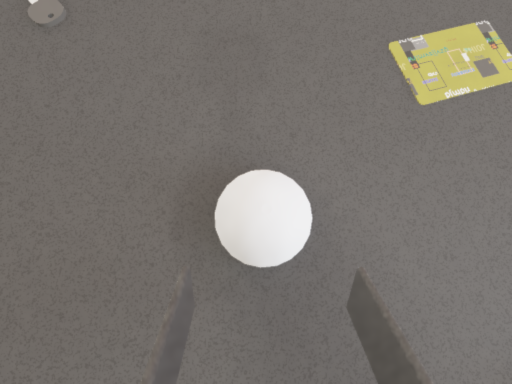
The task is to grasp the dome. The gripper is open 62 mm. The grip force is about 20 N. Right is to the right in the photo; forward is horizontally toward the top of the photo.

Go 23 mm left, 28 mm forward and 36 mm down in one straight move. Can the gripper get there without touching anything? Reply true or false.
false
